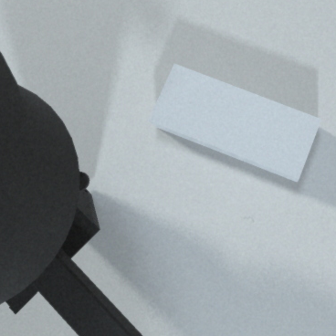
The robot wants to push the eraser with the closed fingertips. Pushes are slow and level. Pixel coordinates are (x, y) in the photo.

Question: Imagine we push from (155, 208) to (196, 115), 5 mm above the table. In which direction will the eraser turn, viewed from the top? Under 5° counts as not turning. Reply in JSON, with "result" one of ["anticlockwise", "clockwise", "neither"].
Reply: {"result": "clockwise"}
